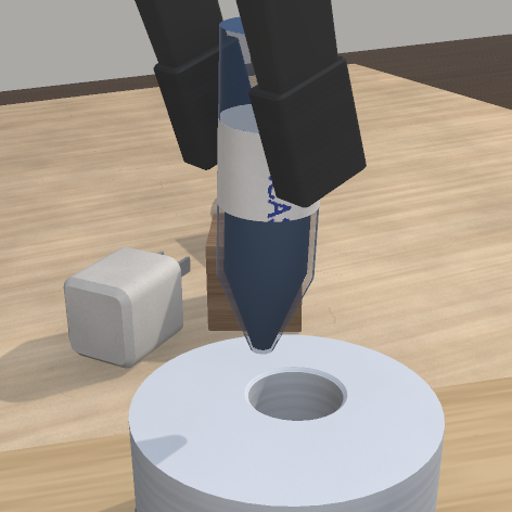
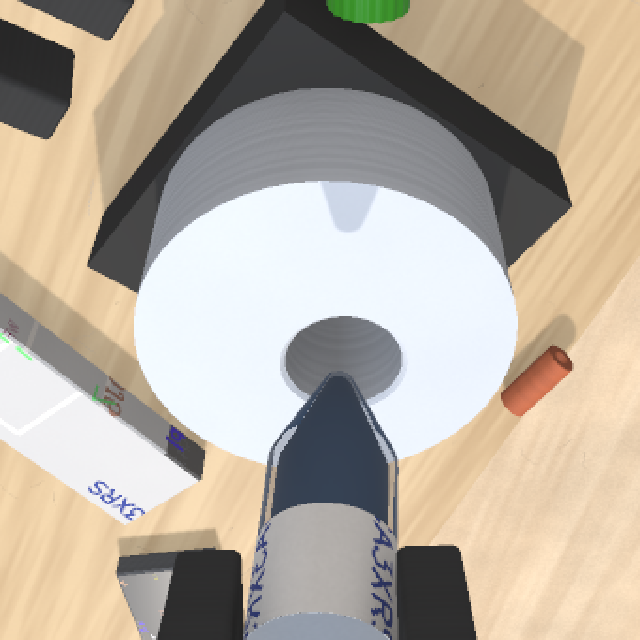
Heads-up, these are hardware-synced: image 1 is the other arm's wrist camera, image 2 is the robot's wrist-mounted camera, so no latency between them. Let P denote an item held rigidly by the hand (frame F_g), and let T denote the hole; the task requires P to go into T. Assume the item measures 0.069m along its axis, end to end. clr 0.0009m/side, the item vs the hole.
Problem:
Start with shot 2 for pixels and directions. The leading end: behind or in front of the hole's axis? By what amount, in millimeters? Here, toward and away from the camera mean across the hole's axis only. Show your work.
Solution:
Shot 2: leading end at x=339, y=382, hole at x=343, y=364
Shot 1: leading end at x=261, y=348, hole at x=295, y=392
Let g be the gap along the axis, d the offset away from shot 2's camera, and s the offset to the right in shot 2
s ≈ -0.9 mm
In shot 2 it looks 3.0 mm out along the axis: 0.68 g + 0.73 d = 3.0
In shot 1 it looks -7.5 mm across the axis (right is positive): 0.75 d - 0.67 s = -7.5
Solving: g = 16.0 mm, d = -10.8 mm
So: In front, 10.8 mm
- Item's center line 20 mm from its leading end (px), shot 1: x=265, y=266
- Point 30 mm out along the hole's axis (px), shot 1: x=297, y=275
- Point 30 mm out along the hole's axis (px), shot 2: x=345, y=489
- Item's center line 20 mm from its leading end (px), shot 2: x=332, y=472
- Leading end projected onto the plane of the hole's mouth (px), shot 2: x=338, y=320
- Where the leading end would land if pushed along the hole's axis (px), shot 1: x=262, y=409
